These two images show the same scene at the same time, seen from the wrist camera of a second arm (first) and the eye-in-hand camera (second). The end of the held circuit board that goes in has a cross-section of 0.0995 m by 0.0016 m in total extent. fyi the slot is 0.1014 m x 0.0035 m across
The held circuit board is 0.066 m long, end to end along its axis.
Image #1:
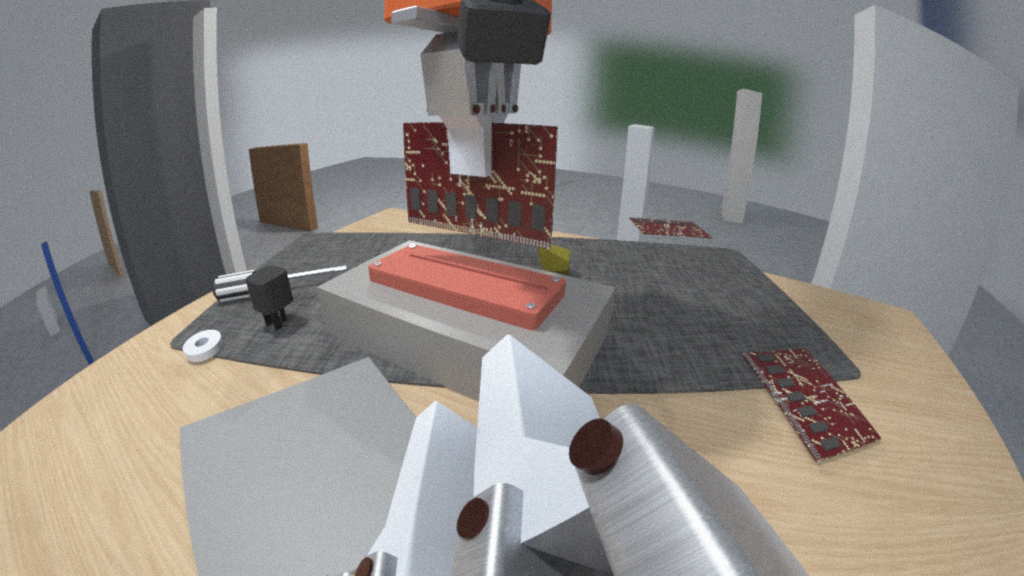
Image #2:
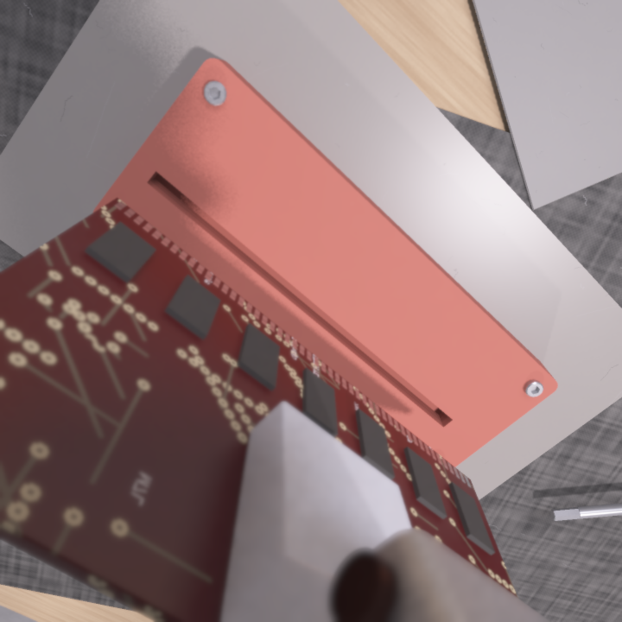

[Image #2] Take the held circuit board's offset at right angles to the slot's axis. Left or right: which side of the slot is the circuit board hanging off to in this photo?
left

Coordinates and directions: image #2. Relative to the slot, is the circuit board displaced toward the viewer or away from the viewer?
Toward the viewer

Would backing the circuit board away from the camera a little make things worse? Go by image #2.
No

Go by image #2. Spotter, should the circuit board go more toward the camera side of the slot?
No
